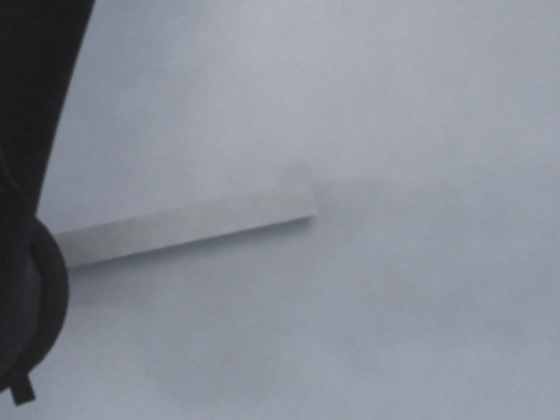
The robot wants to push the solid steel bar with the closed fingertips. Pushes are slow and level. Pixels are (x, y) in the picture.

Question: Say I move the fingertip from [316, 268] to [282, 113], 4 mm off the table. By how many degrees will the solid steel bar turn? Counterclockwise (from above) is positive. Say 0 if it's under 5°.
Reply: 40
